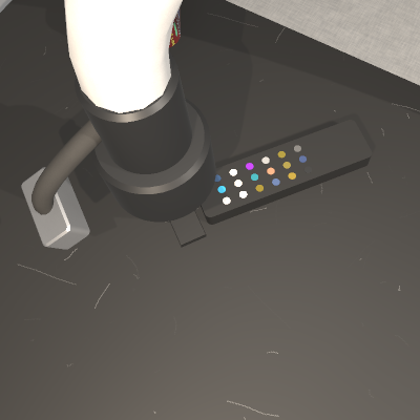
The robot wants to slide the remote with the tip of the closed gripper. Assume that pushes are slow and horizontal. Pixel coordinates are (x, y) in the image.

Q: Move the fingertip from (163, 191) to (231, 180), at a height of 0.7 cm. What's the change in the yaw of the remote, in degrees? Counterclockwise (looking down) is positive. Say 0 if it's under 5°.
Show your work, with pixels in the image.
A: In the image, it goes mostly right.
The center of mass is at (282, 171).
The push's line passes through the center of mass.
Pushing right, through the center of mass, slides it with almost no turn.
Answer: 0
